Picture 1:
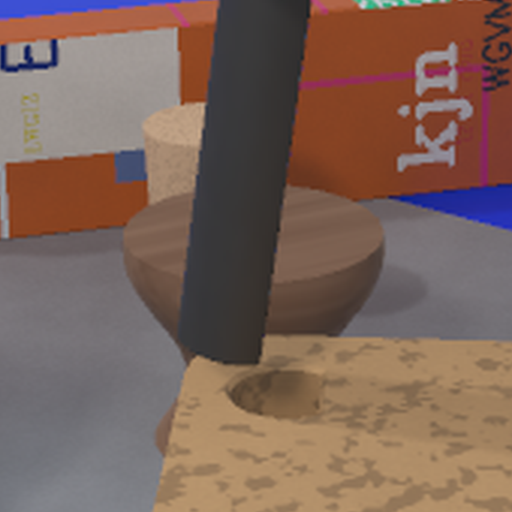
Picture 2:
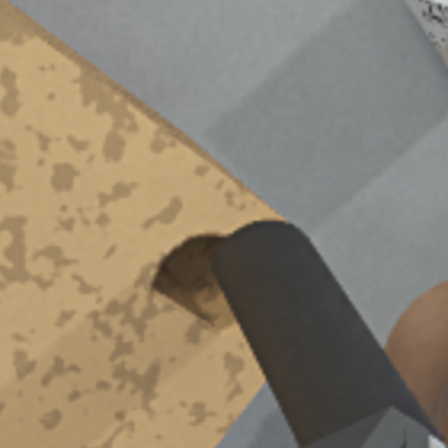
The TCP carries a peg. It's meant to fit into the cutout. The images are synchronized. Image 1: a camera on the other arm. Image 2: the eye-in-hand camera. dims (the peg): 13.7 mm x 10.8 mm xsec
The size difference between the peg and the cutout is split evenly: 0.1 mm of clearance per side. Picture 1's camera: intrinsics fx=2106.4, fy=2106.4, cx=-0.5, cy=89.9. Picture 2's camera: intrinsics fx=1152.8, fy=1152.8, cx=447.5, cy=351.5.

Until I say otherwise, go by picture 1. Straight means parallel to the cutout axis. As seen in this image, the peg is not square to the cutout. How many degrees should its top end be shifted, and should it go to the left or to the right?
8 degrees, to the left
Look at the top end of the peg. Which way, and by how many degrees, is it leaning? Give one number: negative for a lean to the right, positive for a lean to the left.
-8°
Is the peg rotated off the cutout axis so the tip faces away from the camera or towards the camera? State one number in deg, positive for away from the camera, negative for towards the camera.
1
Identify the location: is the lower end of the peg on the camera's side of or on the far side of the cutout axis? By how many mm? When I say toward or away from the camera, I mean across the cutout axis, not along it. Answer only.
far side, 1.9 mm
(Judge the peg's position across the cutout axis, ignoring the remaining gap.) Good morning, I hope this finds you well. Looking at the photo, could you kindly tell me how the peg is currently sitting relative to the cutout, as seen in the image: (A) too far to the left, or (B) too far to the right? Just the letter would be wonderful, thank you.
A
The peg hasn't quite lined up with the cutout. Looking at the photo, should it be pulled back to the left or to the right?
It should be pulled back to the right.
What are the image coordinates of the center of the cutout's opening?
(286, 389)
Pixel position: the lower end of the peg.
(231, 341)
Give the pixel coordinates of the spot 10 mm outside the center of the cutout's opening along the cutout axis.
(285, 316)
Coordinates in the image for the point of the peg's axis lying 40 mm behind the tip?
(272, 36)
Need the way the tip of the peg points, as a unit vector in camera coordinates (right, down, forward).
[-0.08, 0.94, 0.34]
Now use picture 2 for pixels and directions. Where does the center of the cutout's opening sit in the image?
(208, 288)
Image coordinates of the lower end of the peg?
(263, 267)
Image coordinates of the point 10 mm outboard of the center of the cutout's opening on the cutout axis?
(233, 317)
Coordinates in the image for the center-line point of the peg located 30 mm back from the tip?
(337, 396)
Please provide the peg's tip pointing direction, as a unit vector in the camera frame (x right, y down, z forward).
[-0.39, -0.51, 0.77]
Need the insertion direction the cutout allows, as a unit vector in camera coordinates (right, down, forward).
[-0.48, -0.41, 0.78]
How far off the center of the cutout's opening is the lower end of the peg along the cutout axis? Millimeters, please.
5.8 mm
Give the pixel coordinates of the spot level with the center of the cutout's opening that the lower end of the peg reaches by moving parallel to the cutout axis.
(248, 252)
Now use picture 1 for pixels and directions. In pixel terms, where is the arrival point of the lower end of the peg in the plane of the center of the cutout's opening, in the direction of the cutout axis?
(232, 383)
